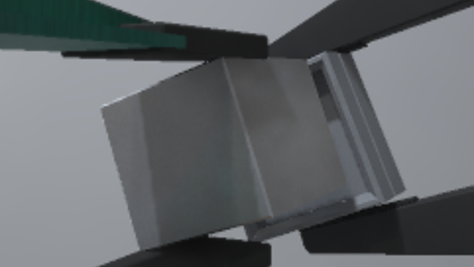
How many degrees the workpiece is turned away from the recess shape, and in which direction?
3° clockwise
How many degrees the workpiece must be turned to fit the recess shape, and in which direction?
3° counterclockwise
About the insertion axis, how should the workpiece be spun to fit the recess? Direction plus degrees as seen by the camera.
CCW 3°
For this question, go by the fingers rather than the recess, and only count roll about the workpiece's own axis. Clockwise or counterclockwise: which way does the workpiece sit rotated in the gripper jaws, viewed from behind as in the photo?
Counterclockwise
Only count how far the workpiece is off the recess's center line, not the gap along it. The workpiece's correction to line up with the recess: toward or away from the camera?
Away
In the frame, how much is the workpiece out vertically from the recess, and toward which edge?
4 mm, toward the top edge
